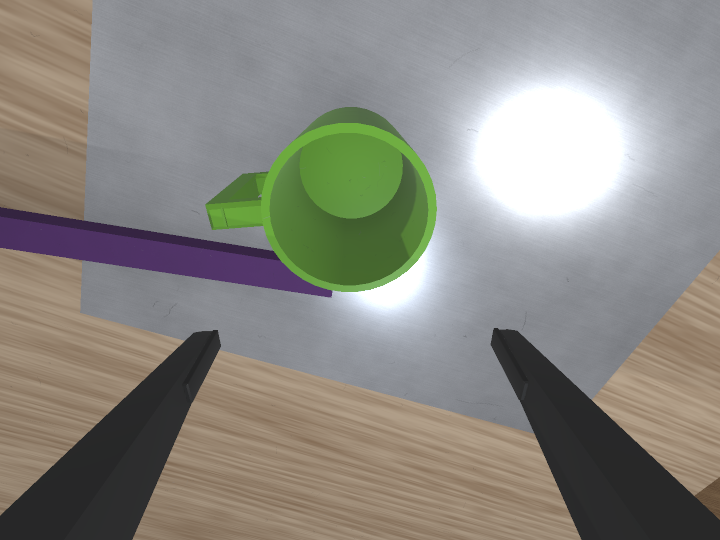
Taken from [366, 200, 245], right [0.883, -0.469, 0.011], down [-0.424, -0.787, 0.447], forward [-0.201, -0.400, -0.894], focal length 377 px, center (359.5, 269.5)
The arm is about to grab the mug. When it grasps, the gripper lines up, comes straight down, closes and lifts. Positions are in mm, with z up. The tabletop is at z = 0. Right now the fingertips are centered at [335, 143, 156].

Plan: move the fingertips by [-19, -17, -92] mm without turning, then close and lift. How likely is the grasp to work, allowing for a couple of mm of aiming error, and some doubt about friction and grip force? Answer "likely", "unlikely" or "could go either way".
unlikely

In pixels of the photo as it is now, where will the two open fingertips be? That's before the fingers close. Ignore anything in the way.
[265, 269] and [411, 268]

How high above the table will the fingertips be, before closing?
64 mm
